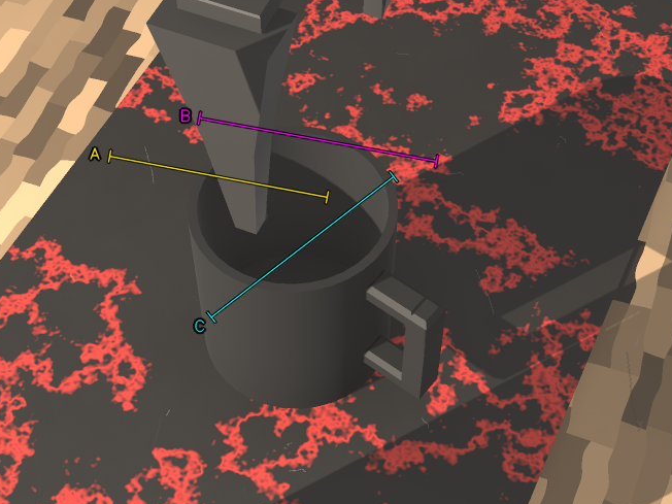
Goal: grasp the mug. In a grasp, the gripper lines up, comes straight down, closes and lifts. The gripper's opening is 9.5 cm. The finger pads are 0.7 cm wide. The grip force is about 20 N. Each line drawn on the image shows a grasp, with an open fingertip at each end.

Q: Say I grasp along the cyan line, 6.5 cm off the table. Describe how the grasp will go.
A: It's held firmly, and lifts cleanly.
